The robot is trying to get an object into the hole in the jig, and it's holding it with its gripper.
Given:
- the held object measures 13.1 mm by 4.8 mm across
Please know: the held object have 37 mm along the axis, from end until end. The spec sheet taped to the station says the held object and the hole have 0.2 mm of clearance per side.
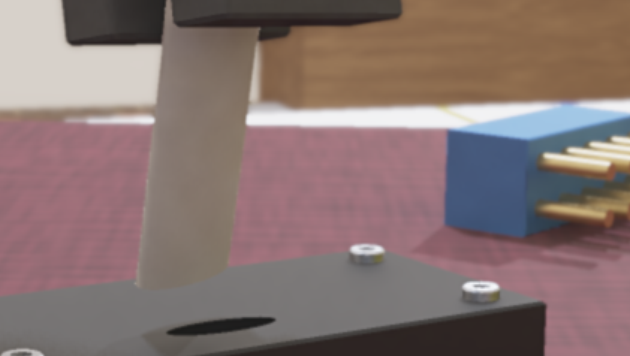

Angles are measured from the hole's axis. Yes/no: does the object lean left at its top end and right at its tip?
no

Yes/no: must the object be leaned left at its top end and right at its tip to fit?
yes

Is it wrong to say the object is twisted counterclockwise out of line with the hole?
No

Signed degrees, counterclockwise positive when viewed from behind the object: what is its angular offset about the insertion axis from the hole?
+13.8

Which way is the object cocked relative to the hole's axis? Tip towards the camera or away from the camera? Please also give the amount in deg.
13.0° away

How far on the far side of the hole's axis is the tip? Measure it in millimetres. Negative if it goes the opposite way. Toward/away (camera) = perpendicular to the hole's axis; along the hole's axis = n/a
2.8

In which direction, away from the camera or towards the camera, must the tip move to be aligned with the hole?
Towards

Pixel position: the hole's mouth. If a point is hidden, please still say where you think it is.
(221, 326)

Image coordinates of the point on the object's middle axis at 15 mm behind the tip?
(198, 148)

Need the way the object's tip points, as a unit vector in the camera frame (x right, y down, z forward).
[-0.16, 0.88, 0.44]

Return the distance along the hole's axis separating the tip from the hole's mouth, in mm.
5.2

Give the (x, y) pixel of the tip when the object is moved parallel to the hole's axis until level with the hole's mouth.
(183, 319)

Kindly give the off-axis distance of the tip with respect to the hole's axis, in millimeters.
5.1
